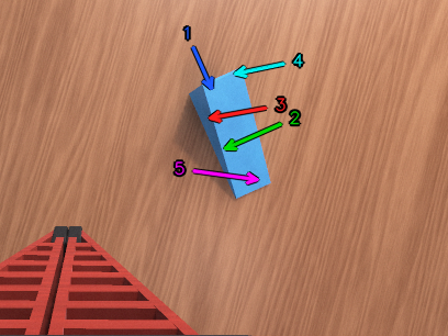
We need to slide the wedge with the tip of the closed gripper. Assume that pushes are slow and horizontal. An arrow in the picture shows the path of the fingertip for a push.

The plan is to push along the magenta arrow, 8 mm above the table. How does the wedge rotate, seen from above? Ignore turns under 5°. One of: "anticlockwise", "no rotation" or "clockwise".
anticlockwise
